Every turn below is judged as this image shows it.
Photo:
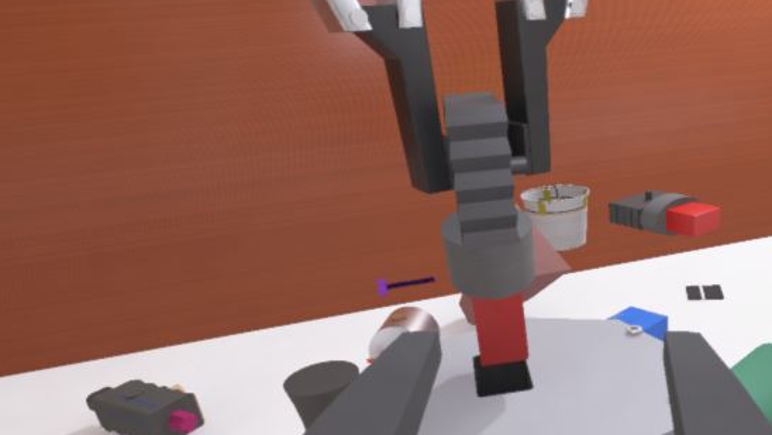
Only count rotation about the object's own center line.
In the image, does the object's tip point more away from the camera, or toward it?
Away
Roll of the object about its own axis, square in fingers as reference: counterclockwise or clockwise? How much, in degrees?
Clockwise, 21.1 degrees
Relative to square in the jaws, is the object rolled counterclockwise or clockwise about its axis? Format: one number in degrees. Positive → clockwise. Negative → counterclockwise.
21.1
